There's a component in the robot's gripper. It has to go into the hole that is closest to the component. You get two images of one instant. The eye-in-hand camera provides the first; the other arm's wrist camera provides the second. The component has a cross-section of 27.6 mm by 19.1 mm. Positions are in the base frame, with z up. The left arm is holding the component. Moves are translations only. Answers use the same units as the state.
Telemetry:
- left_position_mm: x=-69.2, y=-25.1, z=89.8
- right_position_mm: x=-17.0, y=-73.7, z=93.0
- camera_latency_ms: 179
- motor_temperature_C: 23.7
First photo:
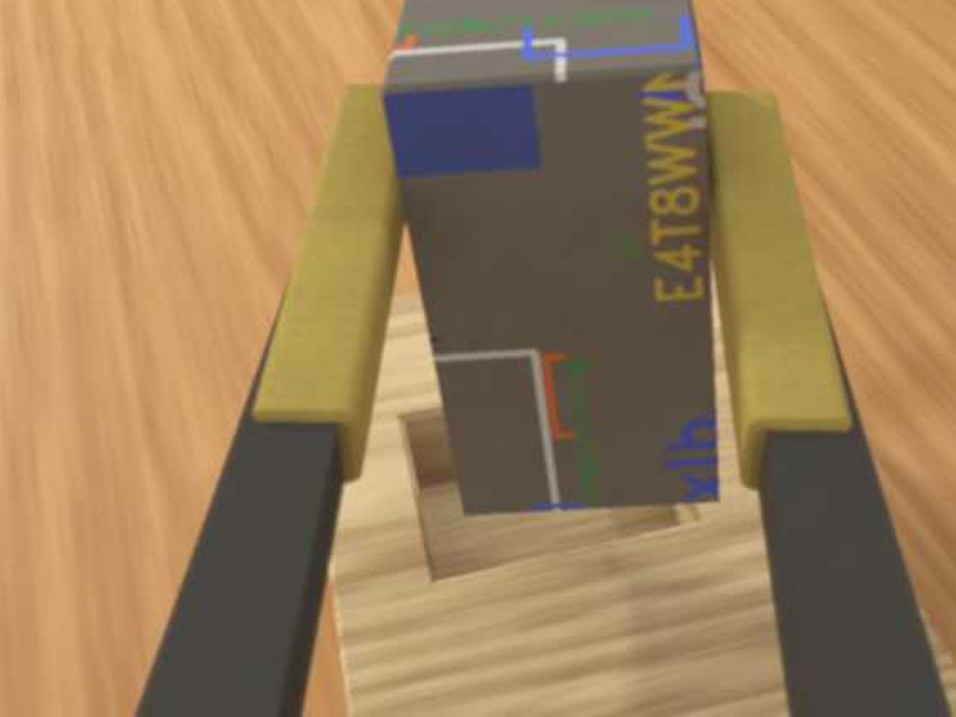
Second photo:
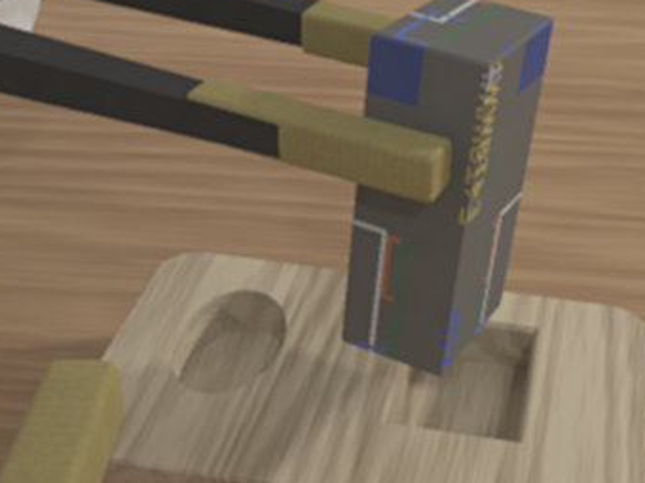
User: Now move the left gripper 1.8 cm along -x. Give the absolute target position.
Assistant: x=-87.2, y=-25.1, z=89.8

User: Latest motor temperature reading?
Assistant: 23.7 C

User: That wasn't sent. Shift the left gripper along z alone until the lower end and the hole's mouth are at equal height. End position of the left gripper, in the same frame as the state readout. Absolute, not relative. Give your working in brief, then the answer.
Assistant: Now at x=-69.2, y=-25.1, z=89.8
Move by x=0.0, y=0.0, z=-12.3
x: -69.2 + 0.0 = -69.2
y: -25.1 + 0.0 = -25.1
z: 89.8 - 12.3 = 77.5
So: x=-69.2, y=-25.1, z=77.5
